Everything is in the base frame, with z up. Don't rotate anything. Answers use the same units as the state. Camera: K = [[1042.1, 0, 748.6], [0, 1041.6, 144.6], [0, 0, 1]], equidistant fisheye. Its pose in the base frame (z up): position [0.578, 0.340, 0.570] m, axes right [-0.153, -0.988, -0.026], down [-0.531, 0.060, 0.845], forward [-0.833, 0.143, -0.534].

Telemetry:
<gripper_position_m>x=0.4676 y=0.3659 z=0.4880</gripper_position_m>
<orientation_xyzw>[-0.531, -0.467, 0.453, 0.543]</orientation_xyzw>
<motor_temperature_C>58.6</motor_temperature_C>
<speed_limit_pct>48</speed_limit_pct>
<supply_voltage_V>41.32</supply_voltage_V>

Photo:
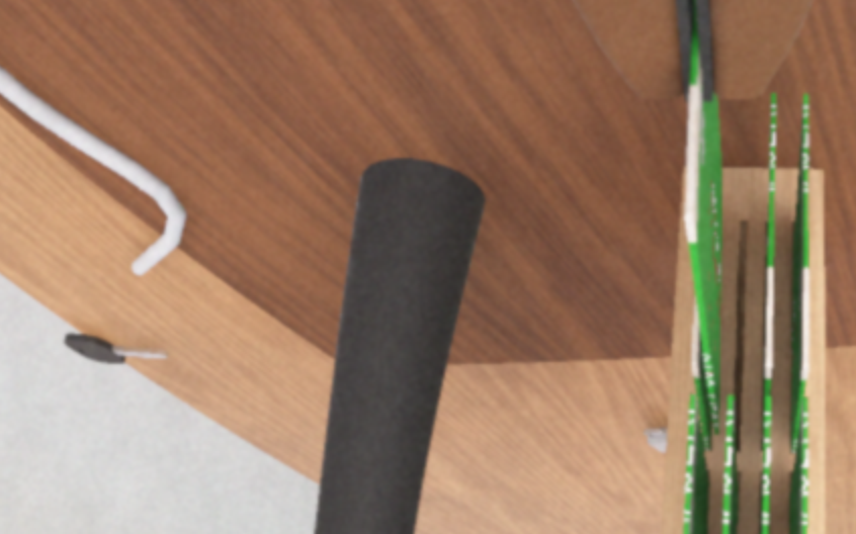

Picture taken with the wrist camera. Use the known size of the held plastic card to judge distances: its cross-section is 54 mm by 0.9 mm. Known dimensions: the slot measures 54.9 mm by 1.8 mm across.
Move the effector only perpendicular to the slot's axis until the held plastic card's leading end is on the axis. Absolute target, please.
x=0.4670 y=0.3622 z=0.4840
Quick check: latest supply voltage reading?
41.32 V
